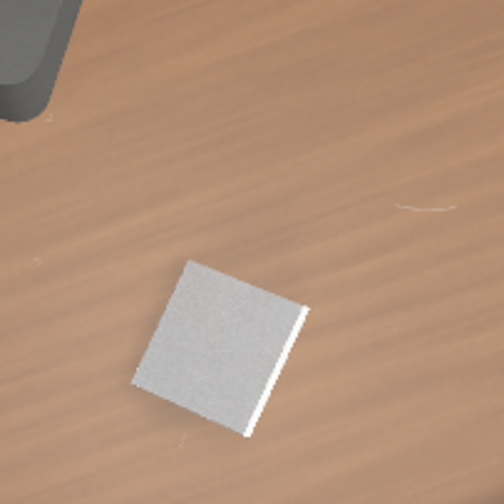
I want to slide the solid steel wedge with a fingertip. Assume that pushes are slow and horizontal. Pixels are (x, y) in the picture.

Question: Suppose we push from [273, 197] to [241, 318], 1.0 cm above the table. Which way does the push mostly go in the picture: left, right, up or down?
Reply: down

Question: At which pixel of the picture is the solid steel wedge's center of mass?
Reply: [232, 354]

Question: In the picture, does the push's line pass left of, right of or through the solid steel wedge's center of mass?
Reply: Through it

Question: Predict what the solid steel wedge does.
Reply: It slides along with almost no turn.
